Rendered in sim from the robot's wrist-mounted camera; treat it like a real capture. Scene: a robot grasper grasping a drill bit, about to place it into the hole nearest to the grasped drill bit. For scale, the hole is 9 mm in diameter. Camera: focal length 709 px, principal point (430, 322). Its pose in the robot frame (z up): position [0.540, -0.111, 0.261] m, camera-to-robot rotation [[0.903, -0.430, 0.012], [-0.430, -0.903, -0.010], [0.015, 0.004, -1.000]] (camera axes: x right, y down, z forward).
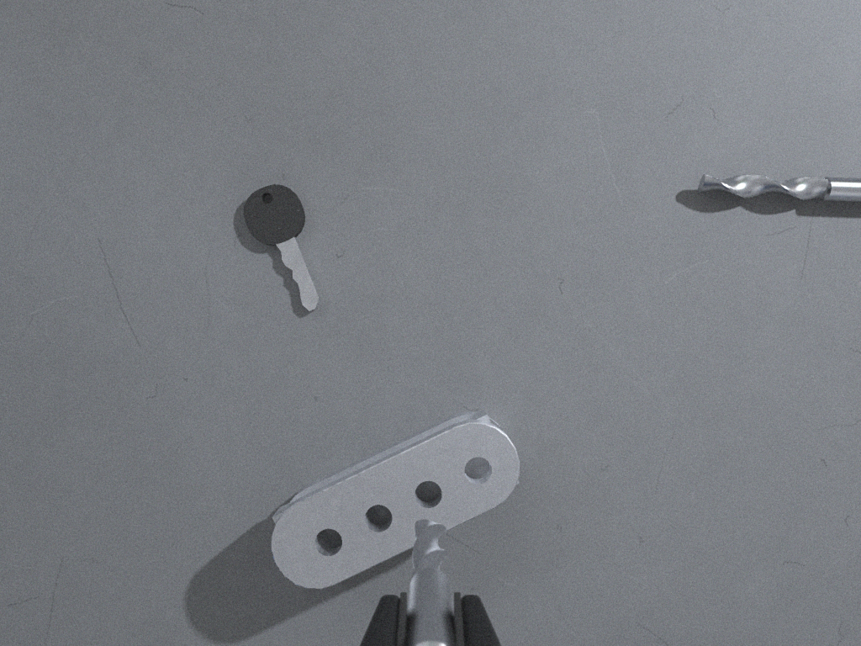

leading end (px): (430, 528)
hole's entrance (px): (428, 494)
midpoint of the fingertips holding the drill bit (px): (430, 617)
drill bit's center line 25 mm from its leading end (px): (430, 557)
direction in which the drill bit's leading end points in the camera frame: [0.00, 0.01, 1.00]
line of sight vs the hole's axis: 14°

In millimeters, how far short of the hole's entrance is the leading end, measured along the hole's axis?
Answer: Unclear from nearly end-on: probably 23 to 48 mm. A look from the side would help.
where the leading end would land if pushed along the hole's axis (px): (428, 489)

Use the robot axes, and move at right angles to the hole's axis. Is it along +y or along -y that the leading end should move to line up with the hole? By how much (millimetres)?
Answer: 1 mm -y

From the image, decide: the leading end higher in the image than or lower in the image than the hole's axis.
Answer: higher

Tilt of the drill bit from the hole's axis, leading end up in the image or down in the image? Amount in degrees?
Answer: 1° down

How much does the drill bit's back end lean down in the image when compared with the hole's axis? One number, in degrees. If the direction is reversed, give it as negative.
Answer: -1

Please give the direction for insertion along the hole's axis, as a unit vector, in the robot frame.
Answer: [0.00, 0.00, -1.00]

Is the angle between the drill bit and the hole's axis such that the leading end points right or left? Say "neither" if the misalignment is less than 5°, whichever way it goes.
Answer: neither

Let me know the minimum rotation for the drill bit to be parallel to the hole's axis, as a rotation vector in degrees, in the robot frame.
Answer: [1, 0, 0]

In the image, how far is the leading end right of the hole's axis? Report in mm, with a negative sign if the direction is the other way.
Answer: 0
